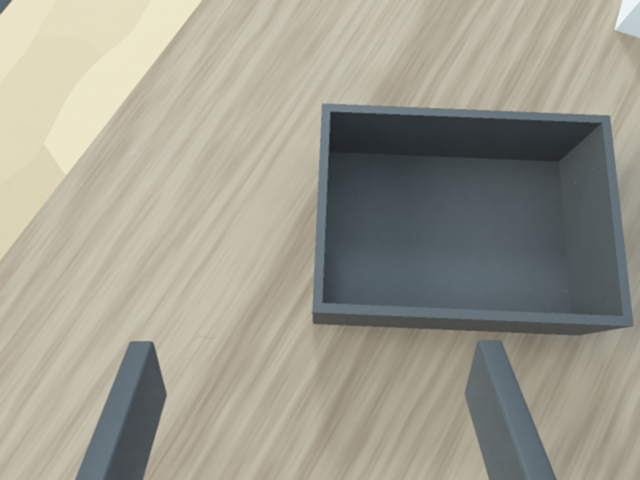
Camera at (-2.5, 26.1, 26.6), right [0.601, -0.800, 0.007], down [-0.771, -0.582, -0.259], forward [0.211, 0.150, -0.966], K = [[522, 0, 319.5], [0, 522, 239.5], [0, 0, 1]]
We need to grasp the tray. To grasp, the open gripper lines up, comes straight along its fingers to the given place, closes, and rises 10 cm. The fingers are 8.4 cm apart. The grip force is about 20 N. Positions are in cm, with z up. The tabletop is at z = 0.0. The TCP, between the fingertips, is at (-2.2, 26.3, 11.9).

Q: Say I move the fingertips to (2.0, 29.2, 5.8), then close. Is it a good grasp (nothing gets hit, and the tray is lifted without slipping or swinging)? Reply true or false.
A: false
